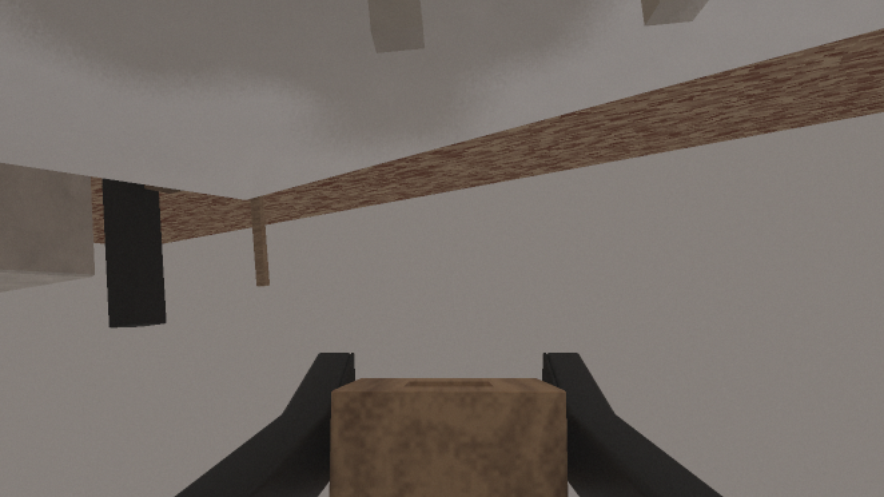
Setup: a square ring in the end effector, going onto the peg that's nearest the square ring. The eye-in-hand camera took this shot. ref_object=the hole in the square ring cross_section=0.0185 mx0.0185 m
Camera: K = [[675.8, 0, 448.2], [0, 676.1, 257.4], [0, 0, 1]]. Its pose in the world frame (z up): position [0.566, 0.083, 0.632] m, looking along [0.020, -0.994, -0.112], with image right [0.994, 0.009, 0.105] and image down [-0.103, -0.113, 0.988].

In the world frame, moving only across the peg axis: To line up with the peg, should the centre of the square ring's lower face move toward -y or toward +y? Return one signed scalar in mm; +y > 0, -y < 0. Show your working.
Move to the right ≈ -3.3 mm, along [1.00, -0.01, 0.00]
Move away from the viewer ≈ 1.0 mm, along [-0.01, -1.00, 0.00]
y: -3.3 × -0.01 + 1.0 × -1.0 = -1.0 mm
Answer: -1.0

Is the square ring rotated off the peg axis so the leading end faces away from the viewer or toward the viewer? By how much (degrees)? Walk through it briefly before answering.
Leading end at x=448, y=383
20 mm back along its center line: x=448, y=477
If it were straight, that would be at x=458, y=476
The difference has a component of 0.1 px toward the viewer
At about 0.96 px/mm, that's 0.1 / 0.96 = 0.1 mm
Its rear end leans asin(0.1 / 20) = 0° that way
Answer: 0 deg

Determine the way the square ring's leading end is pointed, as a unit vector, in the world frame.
[0.10, -0.01, -0.99]

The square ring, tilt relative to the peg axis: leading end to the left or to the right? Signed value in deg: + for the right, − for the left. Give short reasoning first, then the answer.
Leading end at x=448, y=383
20 mm back along its center line: x=448, y=477
If it were straight, that would be at x=458, y=476
The difference has a component of 9.6 px to the left
At about 4.6 px/mm, that's 9.6 / 4.6 = 2.1 mm
Its rear end leans asin(2.1 / 20) = 6° that way, so its leading end points to the right
Answer: 6

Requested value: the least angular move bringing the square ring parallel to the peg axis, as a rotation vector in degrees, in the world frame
[0, 6, 0]

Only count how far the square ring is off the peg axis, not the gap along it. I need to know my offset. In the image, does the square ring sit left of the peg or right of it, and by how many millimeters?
Right of it, 3.3 mm
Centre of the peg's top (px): x=398, y=40
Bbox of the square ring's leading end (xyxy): [329, 377, 567, 391]
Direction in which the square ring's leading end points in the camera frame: [0.00, -0.99, 0.12]
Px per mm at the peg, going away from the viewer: 1.9
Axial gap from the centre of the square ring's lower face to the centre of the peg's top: 80.4 mm
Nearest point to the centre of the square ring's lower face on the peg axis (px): x=433, y=384
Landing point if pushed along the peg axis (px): x=412, y=37
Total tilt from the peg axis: 6 deg
